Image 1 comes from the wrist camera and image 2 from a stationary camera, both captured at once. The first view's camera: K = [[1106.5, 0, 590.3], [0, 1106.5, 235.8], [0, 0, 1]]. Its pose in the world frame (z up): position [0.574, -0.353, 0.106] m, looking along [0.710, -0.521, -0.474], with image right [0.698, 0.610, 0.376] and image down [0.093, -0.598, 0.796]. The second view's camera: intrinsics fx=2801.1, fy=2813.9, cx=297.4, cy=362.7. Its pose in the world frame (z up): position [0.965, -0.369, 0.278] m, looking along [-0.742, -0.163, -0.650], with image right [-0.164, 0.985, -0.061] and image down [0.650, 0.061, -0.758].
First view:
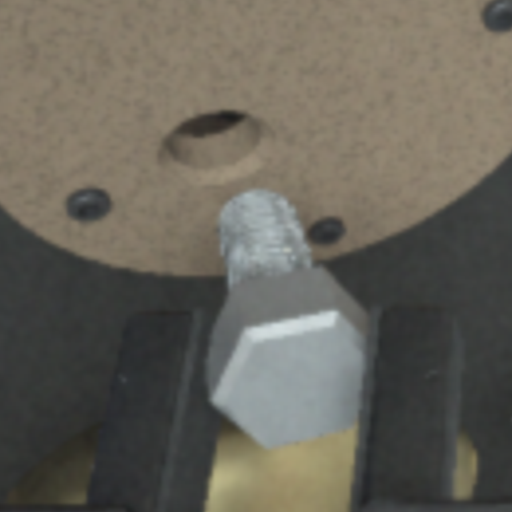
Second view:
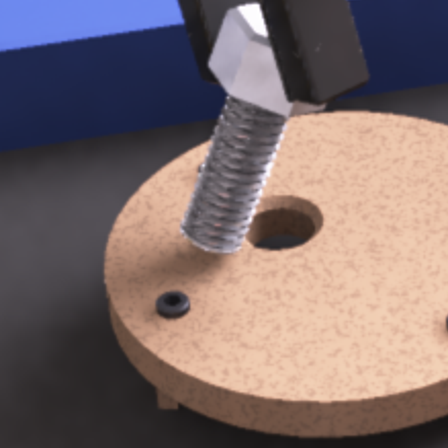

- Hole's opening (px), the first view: (218, 149)
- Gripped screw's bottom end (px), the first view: (257, 222)
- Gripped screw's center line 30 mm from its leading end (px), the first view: (294, 356)
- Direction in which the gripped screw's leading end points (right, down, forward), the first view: [-0.37, -0.48, 0.79]
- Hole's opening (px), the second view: (278, 222)
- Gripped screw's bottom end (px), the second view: (209, 238)
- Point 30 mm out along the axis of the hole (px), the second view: (265, 57)
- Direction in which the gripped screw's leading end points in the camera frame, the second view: [-0.33, 0.83, 0.45]
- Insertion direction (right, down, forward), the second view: [0.06, 0.76, 0.65]
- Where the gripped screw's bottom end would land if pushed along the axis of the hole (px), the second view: (211, 255)
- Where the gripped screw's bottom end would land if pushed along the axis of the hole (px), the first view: (251, 202)

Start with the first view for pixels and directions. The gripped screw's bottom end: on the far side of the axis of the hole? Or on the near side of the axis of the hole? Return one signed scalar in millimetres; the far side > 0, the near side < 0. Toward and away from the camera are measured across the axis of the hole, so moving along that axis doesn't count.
+12.2

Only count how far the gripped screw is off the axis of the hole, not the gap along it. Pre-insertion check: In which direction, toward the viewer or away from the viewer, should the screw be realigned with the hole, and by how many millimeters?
Toward the viewer, 12.2 mm

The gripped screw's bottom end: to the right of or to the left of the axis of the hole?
Right

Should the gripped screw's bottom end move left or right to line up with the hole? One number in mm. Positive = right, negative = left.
-2.1

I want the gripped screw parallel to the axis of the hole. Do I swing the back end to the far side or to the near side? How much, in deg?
Far side, 26°

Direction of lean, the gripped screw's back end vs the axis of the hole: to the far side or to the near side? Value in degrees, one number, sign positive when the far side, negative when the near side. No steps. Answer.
-26

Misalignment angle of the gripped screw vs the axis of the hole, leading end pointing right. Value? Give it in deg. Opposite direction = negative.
+1
